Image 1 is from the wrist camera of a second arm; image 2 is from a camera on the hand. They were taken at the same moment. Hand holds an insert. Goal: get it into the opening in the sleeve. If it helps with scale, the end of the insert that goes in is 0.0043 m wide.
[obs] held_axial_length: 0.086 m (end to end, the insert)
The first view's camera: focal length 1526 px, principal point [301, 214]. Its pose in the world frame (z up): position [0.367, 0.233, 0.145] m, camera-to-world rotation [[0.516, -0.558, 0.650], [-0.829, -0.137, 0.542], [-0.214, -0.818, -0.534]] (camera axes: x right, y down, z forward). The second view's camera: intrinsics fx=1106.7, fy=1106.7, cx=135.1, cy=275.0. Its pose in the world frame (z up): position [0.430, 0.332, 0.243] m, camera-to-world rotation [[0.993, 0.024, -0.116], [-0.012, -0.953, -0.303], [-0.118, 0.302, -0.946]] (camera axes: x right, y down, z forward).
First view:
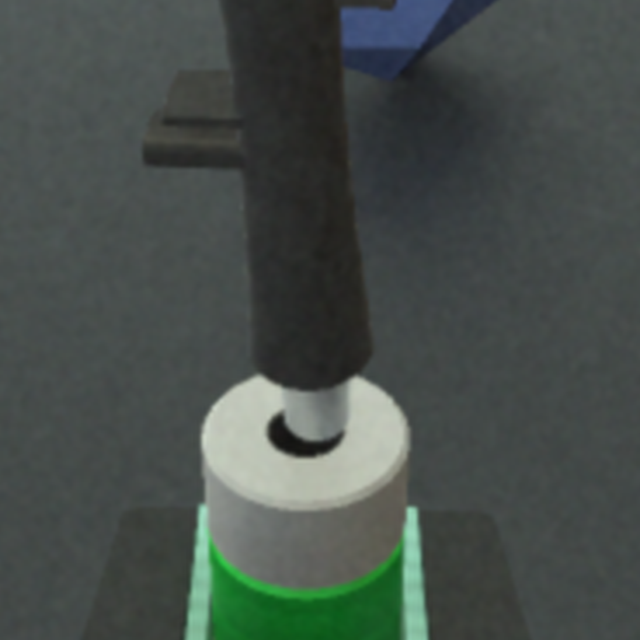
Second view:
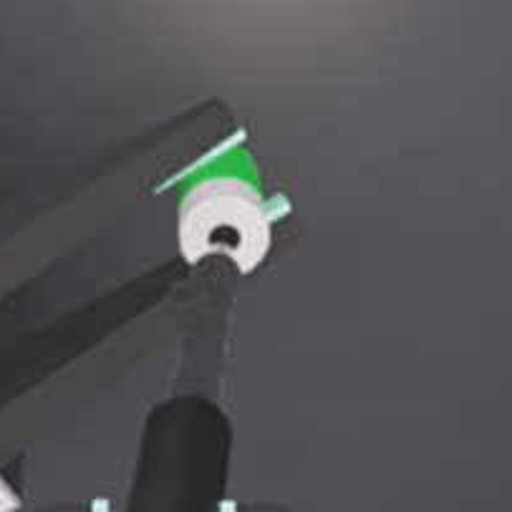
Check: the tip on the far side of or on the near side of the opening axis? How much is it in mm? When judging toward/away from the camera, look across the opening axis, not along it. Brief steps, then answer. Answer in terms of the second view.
The second view: tip at [219, 254], opening at [224, 238]
The first view: tip at [317, 416], opening at [305, 430]
Let g be the gap along the axis, d the offset away from the second view's camera, and s the offset to the right in the second view
s ≈ -1.0 mm
In the second view it looks 2.3 mm out along the axis: 0.45 g + 0.89 d + 0.01 s = 2.3
In the first view it looks 0.9 mm out along the axis: 0.74 g - 0.29 d + 0.6 s = 0.9
Solving: g = 2.5 mm, d = 1.3 mm
So: 1.3 mm to the far side
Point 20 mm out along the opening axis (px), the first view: [303, 174]
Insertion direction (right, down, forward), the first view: [0.01, 0.83, 0.56]
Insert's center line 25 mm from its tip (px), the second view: [204, 342]
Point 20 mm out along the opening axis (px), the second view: [231, 303]
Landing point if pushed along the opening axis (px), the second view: [219, 247]
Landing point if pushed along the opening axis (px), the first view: [317, 445]
